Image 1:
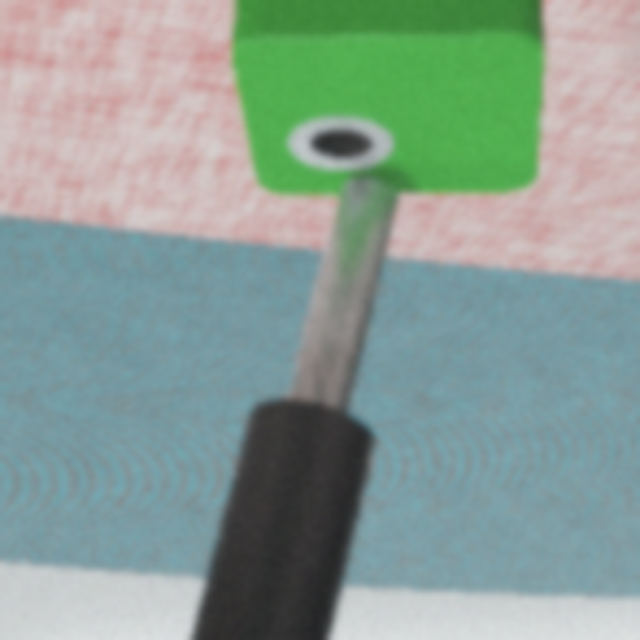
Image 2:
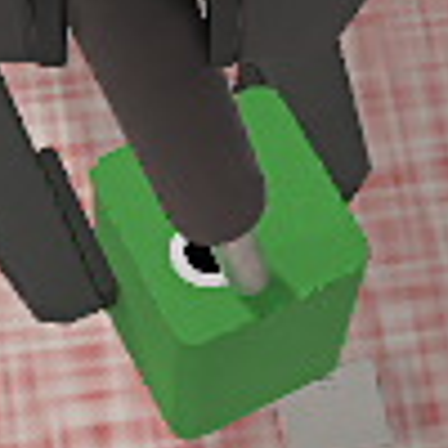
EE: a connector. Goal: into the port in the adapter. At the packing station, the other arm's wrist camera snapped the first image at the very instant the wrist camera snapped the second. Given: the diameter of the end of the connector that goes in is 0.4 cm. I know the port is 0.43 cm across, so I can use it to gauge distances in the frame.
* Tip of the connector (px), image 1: (372, 187)
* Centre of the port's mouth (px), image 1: (341, 143)
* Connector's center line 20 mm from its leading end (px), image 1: (305, 457)
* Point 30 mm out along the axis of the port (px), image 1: (332, 590)
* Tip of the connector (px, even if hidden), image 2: (249, 275)
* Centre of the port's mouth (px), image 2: (208, 251)
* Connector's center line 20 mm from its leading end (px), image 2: (210, 186)
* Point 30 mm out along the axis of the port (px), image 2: (221, 93)
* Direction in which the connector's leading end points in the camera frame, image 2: [0.23, 0.41, 0.88]
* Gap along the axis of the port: 1.2 mm
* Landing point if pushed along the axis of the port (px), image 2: (248, 280)
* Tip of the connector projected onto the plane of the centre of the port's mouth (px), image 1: (372, 172)
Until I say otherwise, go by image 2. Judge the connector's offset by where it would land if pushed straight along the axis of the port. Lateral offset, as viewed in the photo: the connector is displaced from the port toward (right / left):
Right
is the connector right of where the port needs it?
yes
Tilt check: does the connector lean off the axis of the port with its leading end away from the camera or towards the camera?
Away
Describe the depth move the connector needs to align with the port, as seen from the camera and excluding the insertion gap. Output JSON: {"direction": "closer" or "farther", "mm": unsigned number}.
{"direction": "farther", "mm": 2.3}
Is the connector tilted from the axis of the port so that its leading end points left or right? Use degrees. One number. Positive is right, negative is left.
11
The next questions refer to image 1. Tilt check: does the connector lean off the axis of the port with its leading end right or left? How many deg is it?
11° right
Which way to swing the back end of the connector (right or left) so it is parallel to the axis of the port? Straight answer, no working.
Right
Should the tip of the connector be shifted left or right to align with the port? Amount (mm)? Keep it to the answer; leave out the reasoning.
2.1 mm left
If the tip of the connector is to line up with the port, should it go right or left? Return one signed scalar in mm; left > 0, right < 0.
2.1
